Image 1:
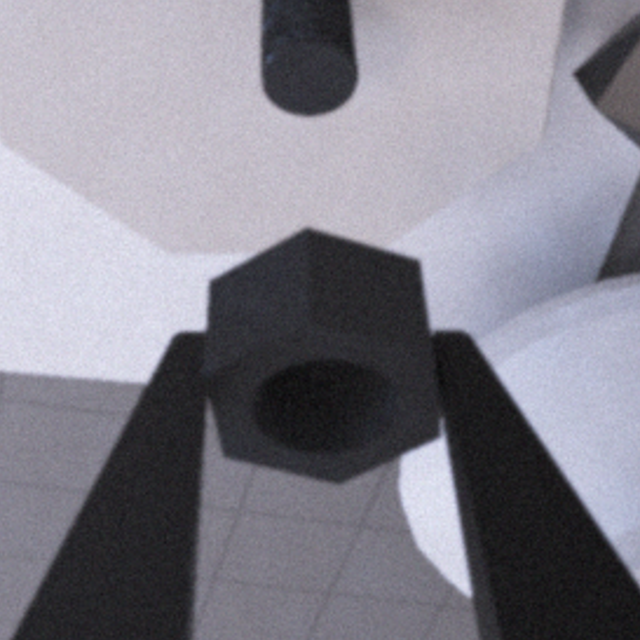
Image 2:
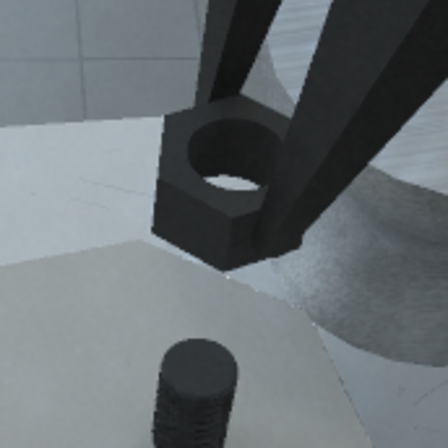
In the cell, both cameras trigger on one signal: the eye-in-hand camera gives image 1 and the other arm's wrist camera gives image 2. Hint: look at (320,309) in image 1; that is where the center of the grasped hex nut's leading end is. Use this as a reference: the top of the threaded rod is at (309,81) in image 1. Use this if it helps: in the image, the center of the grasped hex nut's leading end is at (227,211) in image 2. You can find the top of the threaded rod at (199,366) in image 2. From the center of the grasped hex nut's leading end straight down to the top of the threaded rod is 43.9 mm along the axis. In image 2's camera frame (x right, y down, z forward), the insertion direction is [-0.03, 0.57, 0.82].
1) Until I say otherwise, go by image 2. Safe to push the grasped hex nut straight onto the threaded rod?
Yes. It's lined up and straight, so guide it straight on.
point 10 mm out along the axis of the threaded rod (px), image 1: (311,124)
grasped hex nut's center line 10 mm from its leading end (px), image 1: (324,380)
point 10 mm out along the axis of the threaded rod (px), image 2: (205,334)
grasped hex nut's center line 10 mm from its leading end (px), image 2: (234,169)
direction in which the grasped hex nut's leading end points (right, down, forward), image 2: [-0.02, 0.57, 0.82]
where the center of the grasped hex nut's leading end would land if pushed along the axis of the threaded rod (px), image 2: (201,366)
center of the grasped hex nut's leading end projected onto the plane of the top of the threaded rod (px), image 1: (309,80)
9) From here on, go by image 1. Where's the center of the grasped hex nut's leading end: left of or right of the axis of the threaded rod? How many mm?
0.0 mm
